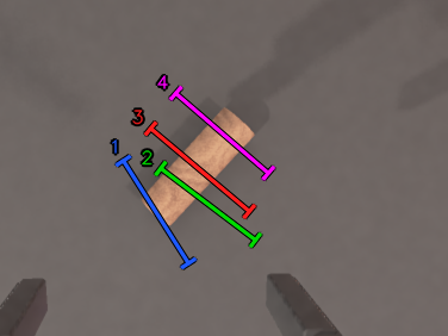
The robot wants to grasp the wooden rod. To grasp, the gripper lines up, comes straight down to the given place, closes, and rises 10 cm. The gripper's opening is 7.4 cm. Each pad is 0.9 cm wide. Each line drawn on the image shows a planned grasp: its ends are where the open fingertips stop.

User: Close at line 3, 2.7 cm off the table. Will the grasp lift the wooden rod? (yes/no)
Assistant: no
